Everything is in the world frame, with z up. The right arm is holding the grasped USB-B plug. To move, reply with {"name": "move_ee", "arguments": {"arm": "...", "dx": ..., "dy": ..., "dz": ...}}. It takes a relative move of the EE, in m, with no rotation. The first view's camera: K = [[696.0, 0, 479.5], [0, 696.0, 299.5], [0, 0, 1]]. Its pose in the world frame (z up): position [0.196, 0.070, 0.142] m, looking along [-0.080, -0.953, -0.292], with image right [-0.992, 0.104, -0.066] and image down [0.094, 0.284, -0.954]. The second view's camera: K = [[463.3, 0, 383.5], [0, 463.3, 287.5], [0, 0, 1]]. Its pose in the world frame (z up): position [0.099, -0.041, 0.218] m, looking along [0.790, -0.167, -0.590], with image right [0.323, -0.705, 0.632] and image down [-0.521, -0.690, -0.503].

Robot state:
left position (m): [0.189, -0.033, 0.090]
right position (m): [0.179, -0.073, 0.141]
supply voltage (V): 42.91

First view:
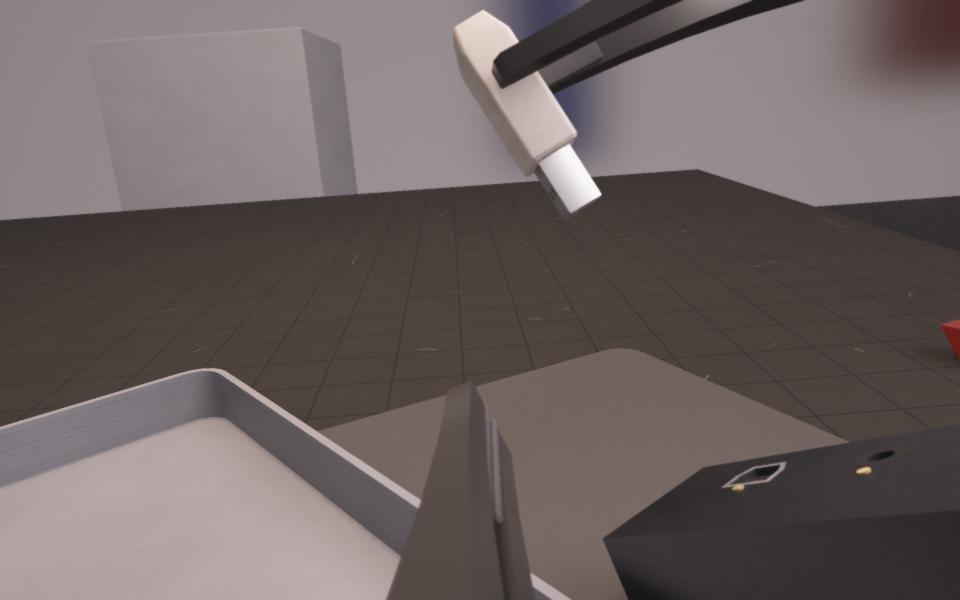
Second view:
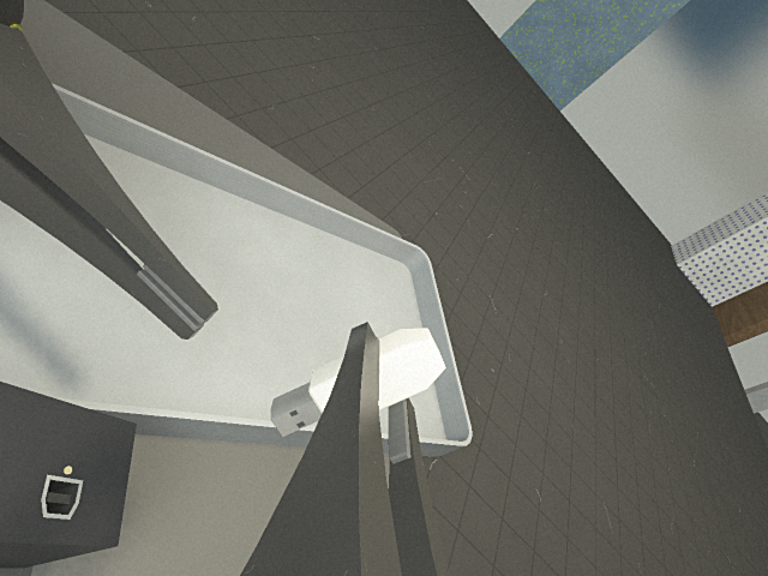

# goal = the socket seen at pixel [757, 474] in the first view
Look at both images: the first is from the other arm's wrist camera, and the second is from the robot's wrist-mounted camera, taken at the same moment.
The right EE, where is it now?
[0.179, -0.073, 0.141]
